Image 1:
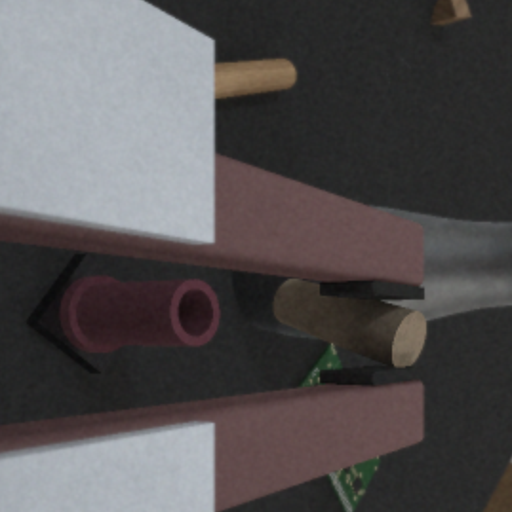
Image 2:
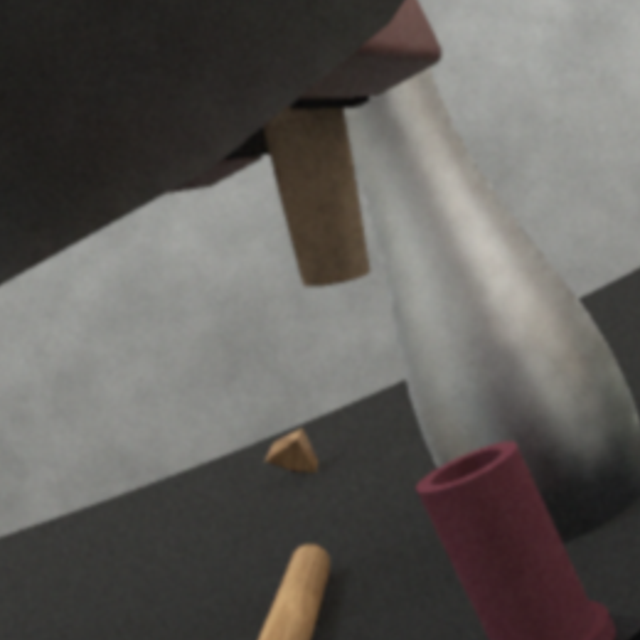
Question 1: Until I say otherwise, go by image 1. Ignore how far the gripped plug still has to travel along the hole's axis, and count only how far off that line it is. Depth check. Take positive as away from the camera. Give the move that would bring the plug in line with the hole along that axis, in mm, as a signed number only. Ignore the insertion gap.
+8.9
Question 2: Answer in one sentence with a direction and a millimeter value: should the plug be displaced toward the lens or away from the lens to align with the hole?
It should be displaced 8.9 mm away from the lens.
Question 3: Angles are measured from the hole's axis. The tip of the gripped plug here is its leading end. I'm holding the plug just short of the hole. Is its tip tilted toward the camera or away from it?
Away from the camera.
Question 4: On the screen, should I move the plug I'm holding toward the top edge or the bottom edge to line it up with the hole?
bottom
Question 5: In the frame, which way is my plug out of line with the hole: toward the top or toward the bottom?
top
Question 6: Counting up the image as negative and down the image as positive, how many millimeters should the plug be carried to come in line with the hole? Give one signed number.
+2.3 mm
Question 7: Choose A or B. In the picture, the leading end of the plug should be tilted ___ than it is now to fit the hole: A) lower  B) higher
A
